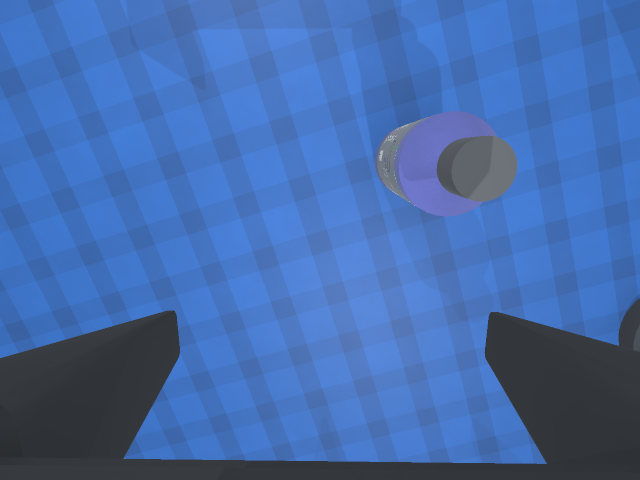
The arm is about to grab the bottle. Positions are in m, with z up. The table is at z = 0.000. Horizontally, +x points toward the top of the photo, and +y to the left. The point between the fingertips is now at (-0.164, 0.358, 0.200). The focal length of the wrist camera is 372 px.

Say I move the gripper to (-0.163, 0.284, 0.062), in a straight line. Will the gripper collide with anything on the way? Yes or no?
No
